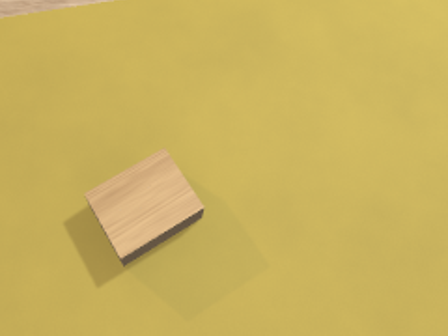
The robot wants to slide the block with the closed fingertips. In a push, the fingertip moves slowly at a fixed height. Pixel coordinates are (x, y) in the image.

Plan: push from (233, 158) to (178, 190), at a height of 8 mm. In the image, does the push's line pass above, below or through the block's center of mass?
Through it

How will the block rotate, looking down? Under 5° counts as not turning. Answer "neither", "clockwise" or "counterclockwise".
neither
